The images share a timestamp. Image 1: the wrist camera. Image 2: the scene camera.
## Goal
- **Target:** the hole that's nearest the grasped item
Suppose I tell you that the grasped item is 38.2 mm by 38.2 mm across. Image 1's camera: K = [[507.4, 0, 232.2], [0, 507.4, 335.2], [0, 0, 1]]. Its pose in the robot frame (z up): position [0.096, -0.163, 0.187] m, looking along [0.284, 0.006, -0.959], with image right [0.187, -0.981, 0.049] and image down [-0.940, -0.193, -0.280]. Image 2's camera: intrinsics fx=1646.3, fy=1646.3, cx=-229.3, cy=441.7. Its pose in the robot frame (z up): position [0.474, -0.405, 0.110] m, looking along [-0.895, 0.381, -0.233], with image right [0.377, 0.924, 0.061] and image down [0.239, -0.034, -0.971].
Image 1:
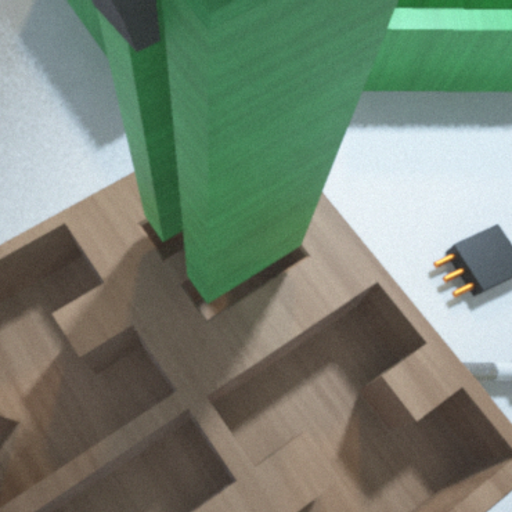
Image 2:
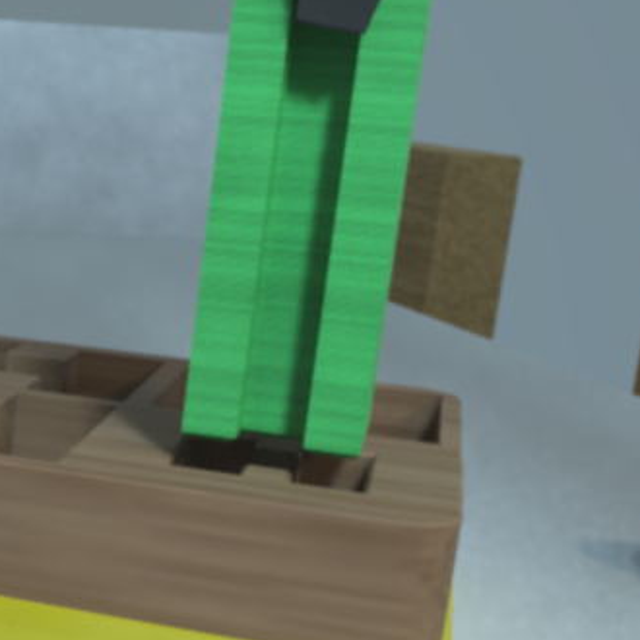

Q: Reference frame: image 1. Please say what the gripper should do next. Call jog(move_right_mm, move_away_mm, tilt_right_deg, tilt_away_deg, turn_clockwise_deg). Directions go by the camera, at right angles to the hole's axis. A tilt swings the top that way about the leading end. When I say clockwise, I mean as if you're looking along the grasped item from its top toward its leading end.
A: jog(0.4, 0.1, 0, 0, 0)
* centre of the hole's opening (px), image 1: [223, 240]
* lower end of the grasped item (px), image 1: [222, 231]
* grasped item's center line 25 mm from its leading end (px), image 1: [225, 191]
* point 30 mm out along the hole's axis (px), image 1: [226, 193]
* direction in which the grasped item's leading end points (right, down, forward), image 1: [-0.05, 0.28, 0.96]
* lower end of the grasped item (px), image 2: [277, 432]
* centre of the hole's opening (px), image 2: [272, 458]
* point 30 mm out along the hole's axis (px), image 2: [290, 330]
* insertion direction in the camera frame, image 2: [-0.06, 0.97, 0.23]
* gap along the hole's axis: 6 mm
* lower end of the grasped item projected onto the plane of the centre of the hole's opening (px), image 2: [273, 458]
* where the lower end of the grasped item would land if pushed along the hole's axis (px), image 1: [222, 240]
